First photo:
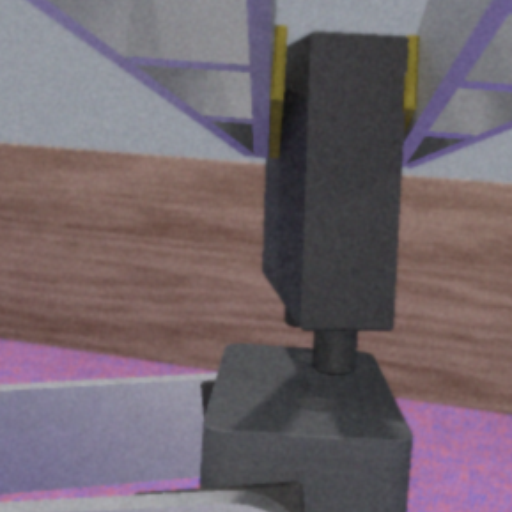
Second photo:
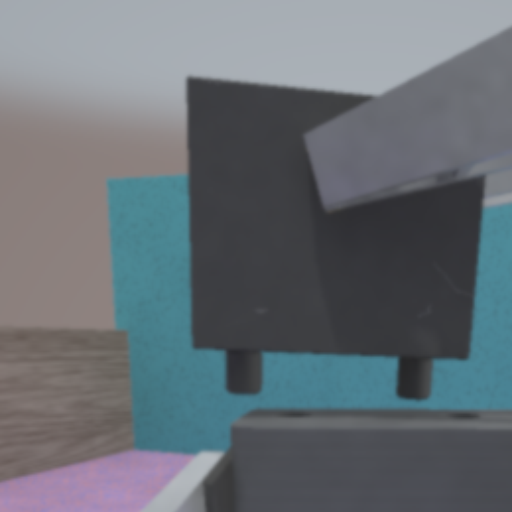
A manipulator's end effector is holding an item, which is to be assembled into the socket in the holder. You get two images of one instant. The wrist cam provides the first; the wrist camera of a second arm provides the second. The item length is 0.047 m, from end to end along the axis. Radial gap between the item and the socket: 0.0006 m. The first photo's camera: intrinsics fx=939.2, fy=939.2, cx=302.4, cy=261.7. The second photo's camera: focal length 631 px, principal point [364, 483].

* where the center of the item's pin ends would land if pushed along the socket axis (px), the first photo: [314, 366]
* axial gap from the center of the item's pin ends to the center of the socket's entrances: 3.5 mm
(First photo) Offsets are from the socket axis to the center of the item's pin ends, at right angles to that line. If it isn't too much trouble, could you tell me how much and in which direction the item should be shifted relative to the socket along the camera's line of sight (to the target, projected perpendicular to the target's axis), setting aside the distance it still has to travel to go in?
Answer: 8.2 mm toward the camera
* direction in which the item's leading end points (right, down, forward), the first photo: [-0.04, 0.99, 0.15]
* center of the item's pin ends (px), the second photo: [330, 395]
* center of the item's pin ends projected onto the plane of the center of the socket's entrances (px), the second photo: [330, 415]
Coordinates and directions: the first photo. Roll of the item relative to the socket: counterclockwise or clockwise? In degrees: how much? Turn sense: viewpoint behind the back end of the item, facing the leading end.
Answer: counterclockwise, 7 deg
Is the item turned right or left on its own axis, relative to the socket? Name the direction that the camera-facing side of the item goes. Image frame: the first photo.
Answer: right
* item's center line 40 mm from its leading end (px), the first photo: [326, 91]
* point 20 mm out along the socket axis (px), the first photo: [325, 247]
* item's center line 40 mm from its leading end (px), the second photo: [338, 150]
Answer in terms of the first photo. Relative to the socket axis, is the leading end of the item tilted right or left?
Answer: right
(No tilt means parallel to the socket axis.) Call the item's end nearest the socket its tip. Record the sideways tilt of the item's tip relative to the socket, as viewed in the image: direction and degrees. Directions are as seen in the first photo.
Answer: Right, 2°
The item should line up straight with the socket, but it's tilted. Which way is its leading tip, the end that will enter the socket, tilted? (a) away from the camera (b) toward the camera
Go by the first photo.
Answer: a
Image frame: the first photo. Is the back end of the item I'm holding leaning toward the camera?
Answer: Yes.
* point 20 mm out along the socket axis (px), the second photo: [376, 300]
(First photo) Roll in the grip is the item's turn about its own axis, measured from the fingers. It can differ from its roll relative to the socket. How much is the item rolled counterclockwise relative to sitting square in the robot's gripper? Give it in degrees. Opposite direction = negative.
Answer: 7
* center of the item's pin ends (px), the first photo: [316, 345]
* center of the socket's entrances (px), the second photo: [375, 415]
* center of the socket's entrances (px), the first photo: [315, 378]
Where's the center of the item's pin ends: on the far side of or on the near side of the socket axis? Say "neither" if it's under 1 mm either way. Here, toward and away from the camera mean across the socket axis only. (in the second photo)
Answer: neither
